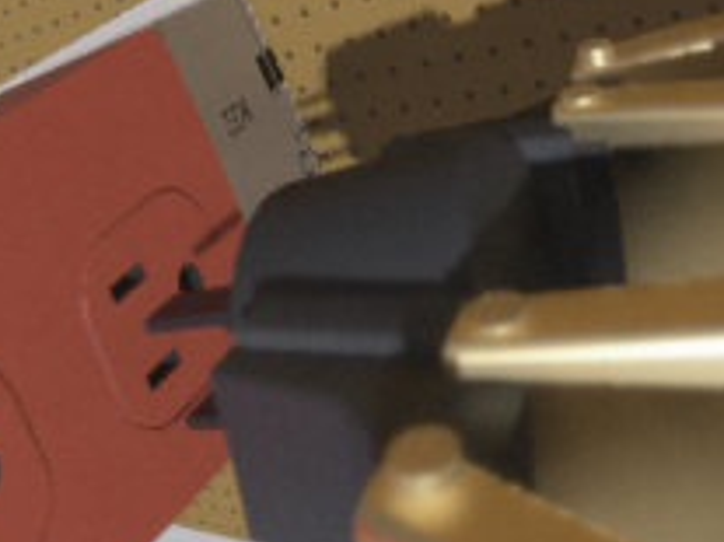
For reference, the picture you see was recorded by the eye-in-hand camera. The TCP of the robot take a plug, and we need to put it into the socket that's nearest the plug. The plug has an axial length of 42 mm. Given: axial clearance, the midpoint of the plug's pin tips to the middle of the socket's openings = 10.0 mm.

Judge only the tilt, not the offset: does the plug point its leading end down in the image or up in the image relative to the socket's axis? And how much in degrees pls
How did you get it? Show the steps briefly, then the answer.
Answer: Leading end at [202, 338]
10 mm back along its center line: [266, 331]
If it were straight, that would be at [268, 335]
The difference has a component of 3.8 px up in the image
At about 9.21 px/mm, that's 3.8 / 9.21 = 0.4 mm
Its tail end leans asin(0.4 / 10) = 2° that way, so its leading end points down in the image
So: 2° down
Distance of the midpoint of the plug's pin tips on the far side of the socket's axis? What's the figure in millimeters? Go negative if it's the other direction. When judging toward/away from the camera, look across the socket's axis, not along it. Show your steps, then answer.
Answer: Leading end at [202, 338], socket at [168, 306]
Gap along the axis ≈ 10.0 mm
Pushed straight in, it lands at [143, 341]
Its miss has a component of 26.5 px closer to the camera
Scale that way ≈ 5.03 px/mm
Offset = 26.5 / 5.03 = 5.3 mm
So: -5.3
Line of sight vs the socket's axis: 48°
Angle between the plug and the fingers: 8°
